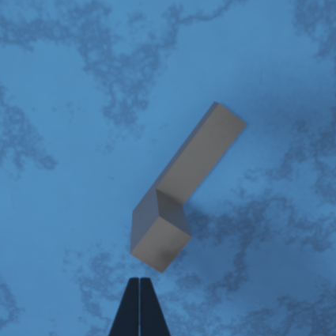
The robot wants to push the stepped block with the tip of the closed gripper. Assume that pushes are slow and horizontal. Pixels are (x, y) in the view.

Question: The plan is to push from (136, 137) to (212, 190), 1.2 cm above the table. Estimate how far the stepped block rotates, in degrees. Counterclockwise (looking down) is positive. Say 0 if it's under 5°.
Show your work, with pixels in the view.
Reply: In the view, it goes mostly right.
The center of mass is at (173, 196). Projected to the push's height, it's at (171, 190).
The push's line passes above the center of mass.
Pushing right, above the center of mass, turns it clockwise.
Answer: -48
